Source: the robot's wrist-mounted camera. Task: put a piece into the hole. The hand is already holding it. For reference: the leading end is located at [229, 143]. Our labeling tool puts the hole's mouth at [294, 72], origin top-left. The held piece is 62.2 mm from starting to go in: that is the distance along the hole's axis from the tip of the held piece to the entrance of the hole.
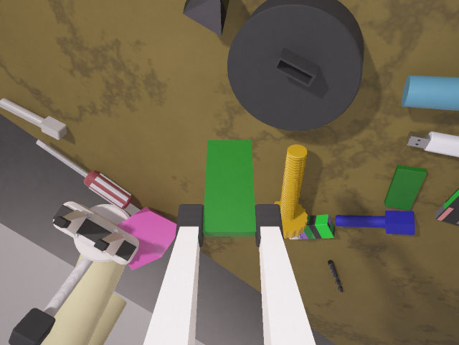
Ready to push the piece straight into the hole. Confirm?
No. Tilt the piece's tail end 21 degrees to the left and 4 degrees nearer to the camera, pivoting on its leading end. Roll it 18 degrees clockwise, as seen from its tail end. Move the piece 15 mm to the right and 11 mm nearer to the camera. Then push it straight in.
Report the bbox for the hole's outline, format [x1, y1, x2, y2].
[276, 59, 312, 84]
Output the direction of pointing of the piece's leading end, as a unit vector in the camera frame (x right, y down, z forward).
[0.00, -0.83, 0.56]
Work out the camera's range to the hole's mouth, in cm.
18.6 cm
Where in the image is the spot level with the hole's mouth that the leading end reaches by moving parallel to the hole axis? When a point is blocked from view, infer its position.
[263, 77]
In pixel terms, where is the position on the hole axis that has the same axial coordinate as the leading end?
[267, 140]
